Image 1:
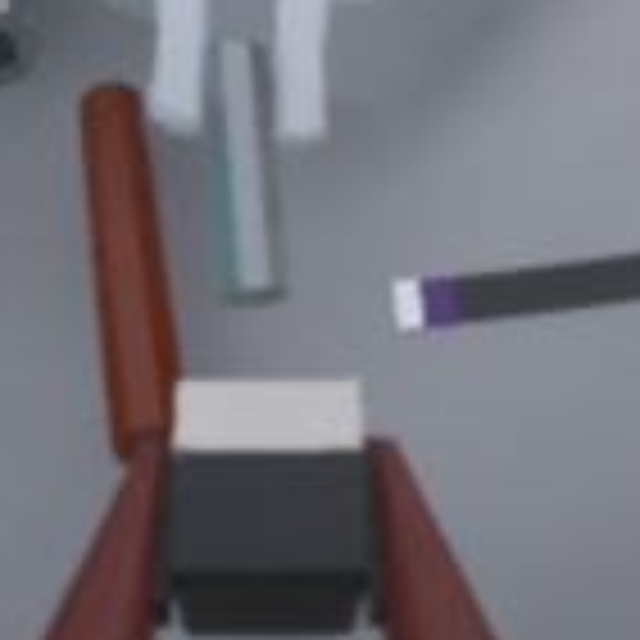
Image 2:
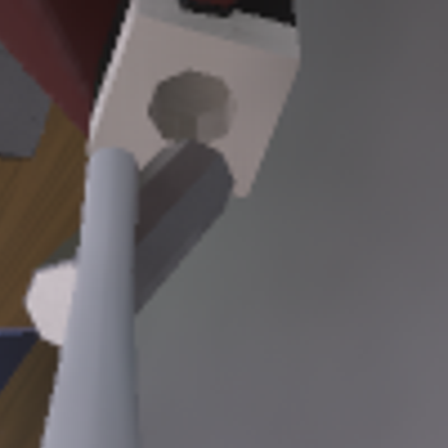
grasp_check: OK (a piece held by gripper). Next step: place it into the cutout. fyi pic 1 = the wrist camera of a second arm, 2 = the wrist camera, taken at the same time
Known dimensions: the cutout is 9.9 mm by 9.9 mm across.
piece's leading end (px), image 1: (255, 298)
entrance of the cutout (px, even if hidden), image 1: (268, 423)
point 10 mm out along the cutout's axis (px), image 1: (268, 352)
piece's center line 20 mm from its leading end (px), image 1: (243, 153)
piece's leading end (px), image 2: (194, 178)
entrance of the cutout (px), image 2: (192, 109)
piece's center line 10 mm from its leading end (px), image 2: (164, 211)
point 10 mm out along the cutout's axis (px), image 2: (193, 153)
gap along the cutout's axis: 18 mm
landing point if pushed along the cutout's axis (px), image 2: (193, 97)
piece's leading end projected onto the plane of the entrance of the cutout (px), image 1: (255, 421)
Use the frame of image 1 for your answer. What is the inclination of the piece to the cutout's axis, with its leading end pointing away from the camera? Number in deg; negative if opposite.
21
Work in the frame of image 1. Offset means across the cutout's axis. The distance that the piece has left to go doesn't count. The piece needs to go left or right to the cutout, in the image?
Right
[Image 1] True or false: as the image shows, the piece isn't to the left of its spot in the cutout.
False
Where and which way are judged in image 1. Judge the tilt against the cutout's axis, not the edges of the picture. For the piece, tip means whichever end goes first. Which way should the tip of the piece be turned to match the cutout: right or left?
Left
